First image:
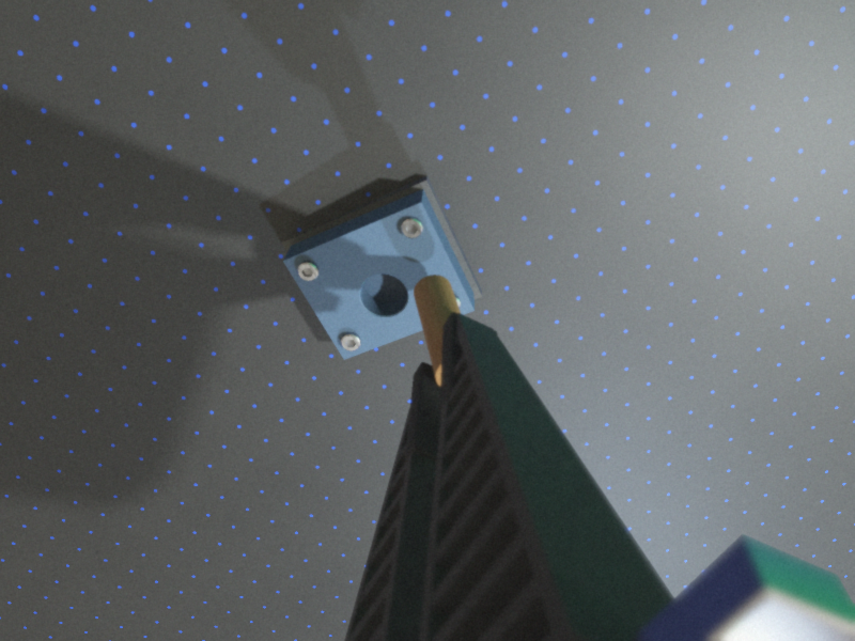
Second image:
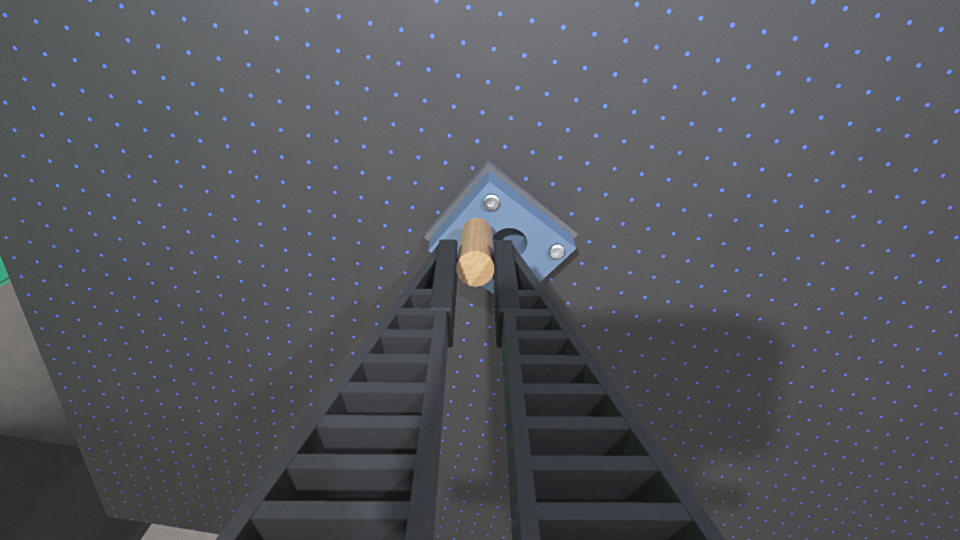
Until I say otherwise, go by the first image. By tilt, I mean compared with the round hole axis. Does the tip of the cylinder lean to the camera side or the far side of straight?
It leans to the camera side, by 4°.
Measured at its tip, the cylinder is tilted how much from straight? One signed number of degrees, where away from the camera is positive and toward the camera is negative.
-4°
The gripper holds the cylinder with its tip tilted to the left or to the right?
The tip is tilted to the left.
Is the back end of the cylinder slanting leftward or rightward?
It slants rightward.
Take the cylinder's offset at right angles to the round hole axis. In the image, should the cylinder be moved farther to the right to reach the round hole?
No
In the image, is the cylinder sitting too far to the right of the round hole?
Yes
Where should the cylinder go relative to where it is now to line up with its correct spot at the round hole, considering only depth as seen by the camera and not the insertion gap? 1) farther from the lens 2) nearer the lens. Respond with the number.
1
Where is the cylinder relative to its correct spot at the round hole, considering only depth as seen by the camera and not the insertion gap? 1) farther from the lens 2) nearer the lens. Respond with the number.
2
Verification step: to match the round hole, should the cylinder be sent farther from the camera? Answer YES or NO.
YES
